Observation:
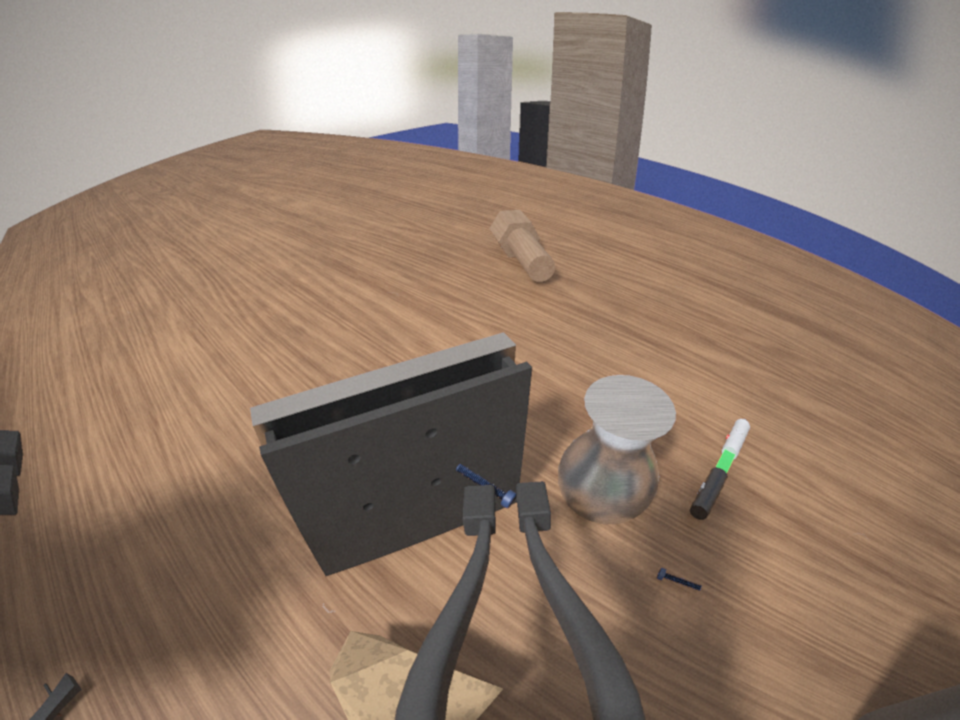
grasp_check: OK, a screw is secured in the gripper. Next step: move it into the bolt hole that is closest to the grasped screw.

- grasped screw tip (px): (458, 467)
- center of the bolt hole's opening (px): (431, 433)
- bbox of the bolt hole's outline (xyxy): [425, 428, 437, 437]
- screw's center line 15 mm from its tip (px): (496, 491)
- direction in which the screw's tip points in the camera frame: [-0.81, -0.44, 0.39]
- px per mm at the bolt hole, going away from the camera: 1.9
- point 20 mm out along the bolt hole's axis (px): (455, 473)
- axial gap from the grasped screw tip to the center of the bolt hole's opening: 17.0 mm
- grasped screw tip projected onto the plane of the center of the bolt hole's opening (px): (438, 434)
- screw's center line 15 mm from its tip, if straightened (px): (479, 500)

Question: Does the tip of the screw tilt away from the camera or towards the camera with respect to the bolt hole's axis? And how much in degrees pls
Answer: 15° towards

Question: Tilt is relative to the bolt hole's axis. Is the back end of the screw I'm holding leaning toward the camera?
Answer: No.

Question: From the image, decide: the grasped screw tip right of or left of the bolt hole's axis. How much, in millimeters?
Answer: 2.0 mm right

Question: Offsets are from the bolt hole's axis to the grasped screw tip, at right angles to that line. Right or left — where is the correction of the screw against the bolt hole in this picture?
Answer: Left

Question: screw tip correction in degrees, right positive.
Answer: 24

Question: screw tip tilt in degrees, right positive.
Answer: -24

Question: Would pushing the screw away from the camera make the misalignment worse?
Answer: Yes
